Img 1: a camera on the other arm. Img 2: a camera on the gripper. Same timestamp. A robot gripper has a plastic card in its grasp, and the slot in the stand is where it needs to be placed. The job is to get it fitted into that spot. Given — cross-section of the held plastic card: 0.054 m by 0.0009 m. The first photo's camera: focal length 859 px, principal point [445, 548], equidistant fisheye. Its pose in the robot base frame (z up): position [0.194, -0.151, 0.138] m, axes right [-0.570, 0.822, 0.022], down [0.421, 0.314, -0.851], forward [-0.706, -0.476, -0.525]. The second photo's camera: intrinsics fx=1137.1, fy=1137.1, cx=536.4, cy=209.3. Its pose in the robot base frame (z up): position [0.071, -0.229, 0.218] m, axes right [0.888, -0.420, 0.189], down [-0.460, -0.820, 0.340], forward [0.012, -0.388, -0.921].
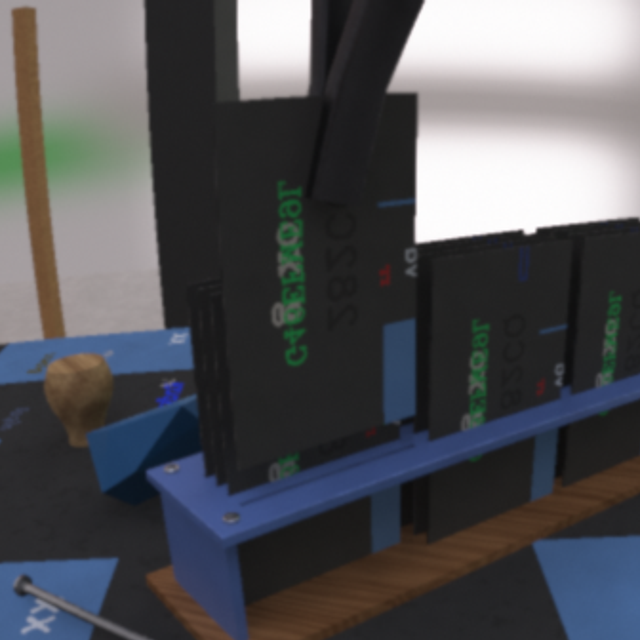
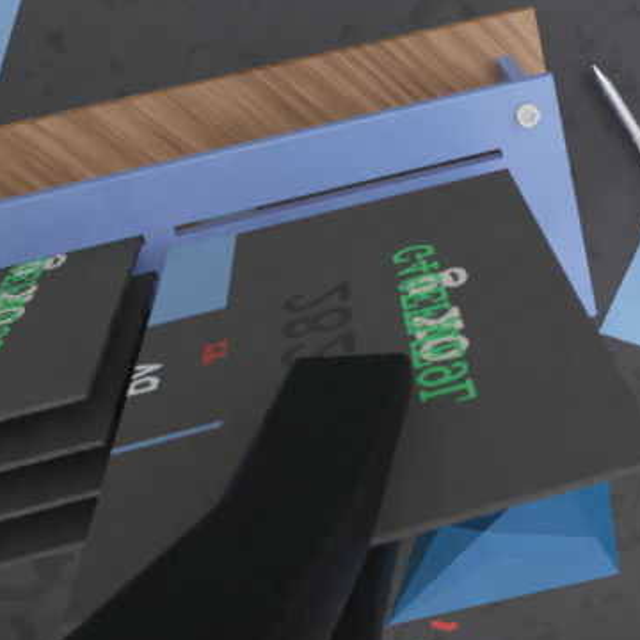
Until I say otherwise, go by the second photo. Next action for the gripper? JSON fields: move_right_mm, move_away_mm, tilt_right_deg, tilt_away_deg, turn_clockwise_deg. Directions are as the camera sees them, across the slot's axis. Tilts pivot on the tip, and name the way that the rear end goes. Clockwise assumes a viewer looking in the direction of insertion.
{"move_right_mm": 0.1, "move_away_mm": 0.0, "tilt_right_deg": 0, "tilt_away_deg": 0, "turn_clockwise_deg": 0}
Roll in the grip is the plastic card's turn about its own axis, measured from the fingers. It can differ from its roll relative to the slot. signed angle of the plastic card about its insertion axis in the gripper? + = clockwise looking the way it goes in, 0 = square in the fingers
-6°
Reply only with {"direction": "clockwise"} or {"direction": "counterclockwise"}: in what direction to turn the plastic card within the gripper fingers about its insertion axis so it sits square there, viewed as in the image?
{"direction": "clockwise"}
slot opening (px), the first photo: [332, 472]
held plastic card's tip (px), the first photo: [331, 440]
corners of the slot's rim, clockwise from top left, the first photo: [240, 503], [410, 444], [414, 446], [244, 505]
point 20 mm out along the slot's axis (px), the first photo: [329, 401]
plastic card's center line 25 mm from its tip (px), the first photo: [327, 347]
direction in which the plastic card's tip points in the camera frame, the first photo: [-0.02, 0.85, 0.53]
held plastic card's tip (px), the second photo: [342, 210]
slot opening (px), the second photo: [341, 191]
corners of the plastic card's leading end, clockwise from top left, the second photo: [178, 247], [499, 169], [500, 174], [180, 252]
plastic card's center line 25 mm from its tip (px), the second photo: [348, 272]
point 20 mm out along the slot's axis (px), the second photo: [345, 235]
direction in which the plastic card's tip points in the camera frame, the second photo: [-0.19, -0.34, 0.92]
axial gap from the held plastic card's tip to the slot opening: 9 mm
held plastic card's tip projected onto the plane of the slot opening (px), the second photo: [340, 191]
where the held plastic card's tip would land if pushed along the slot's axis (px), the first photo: [332, 472]
